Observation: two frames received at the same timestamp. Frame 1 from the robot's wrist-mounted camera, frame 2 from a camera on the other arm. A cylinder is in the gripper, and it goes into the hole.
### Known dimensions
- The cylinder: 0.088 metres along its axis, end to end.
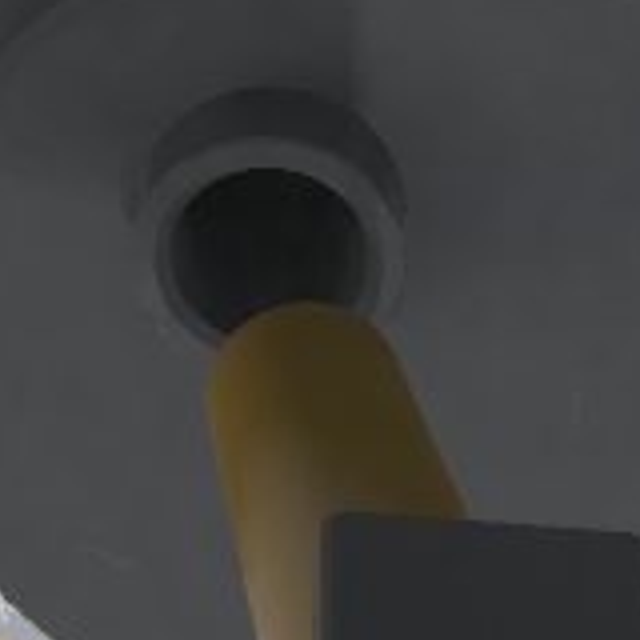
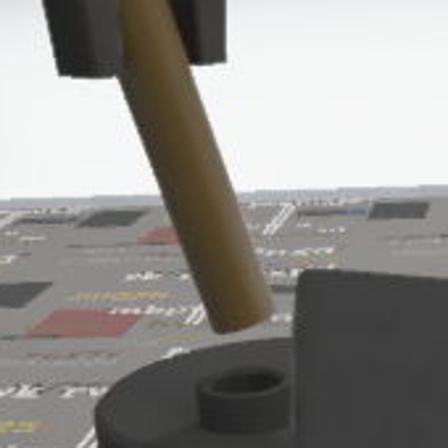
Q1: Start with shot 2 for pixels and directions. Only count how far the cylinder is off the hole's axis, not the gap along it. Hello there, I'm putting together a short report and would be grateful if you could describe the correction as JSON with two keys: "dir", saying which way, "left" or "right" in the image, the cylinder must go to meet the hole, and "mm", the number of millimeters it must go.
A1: {"dir": "left", "mm": 1.4}

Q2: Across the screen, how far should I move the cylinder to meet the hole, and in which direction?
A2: 1.4 mm to the left

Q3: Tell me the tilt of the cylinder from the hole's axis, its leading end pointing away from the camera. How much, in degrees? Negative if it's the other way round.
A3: 1

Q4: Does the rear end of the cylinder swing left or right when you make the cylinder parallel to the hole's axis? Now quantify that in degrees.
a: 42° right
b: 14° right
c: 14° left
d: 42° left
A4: b

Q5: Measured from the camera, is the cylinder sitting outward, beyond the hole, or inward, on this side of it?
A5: Outward

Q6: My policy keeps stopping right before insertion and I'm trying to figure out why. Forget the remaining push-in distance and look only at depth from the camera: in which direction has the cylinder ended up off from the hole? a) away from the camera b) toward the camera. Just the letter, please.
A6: a
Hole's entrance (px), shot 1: [269, 266]
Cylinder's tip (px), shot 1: [305, 397]
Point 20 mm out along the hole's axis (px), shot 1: [261, 389]
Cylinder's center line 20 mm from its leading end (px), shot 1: [336, 490]
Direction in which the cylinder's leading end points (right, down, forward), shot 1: [-0.17, -0.48, 0.86]
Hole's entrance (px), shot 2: [244, 380]
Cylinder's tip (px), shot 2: [244, 319]
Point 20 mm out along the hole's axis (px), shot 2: [237, 302]
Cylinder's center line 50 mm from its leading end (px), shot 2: [173, 126]
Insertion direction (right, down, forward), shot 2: [0.05, 0.93, 0.36]
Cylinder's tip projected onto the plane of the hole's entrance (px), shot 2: [249, 373]
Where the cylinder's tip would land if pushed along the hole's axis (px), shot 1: [308, 311]

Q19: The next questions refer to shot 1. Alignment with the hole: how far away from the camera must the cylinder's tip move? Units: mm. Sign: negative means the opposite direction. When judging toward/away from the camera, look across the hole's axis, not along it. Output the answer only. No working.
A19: -4.4

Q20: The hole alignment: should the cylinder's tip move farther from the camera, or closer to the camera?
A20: Closer
